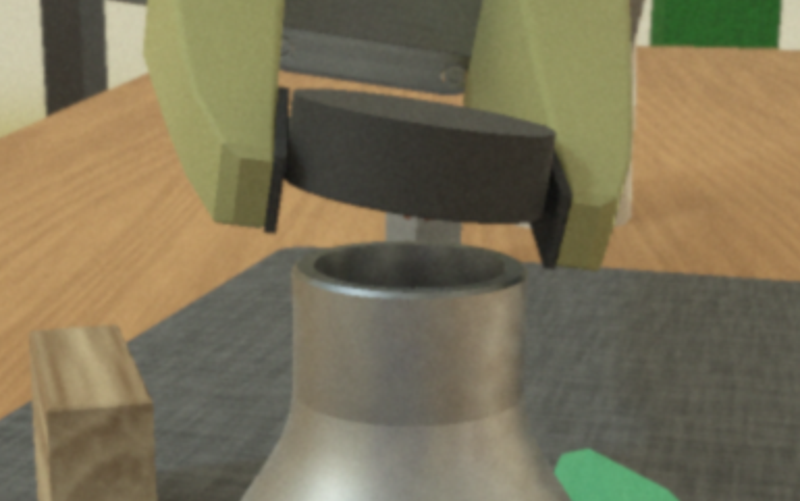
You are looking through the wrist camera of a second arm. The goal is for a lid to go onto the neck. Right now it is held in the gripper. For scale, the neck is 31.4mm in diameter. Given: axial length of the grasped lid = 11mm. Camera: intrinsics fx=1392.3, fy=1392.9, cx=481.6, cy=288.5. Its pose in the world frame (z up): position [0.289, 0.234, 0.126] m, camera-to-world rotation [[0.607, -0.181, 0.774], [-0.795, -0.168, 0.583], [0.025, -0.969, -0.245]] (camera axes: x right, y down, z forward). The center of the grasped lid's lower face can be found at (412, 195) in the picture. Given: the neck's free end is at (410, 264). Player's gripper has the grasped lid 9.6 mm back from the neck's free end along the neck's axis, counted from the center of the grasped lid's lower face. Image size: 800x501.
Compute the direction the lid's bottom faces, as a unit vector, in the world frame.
[-0.11, 0.08, -0.99]

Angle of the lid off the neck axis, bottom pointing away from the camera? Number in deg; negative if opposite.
-1.8

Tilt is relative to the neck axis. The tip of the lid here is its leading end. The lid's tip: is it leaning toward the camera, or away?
toward

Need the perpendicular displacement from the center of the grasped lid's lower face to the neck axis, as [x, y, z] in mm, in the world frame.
[0.8, 0.9, 0.0]

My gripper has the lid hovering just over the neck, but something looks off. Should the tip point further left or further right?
Further right.

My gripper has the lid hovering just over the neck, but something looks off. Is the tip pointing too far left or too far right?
Too far left.

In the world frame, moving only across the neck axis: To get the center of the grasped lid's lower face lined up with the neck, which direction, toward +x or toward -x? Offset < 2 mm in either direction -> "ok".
ok

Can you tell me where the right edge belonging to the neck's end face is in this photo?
(523, 266)

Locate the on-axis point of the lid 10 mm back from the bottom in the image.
(424, 119)

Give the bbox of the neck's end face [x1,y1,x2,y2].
[297, 240, 523, 292]

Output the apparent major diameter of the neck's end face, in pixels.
226

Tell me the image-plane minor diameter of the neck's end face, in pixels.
52

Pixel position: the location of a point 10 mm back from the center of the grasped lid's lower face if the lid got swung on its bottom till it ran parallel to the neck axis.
(413, 119)

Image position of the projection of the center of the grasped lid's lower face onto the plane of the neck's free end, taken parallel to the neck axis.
(411, 266)
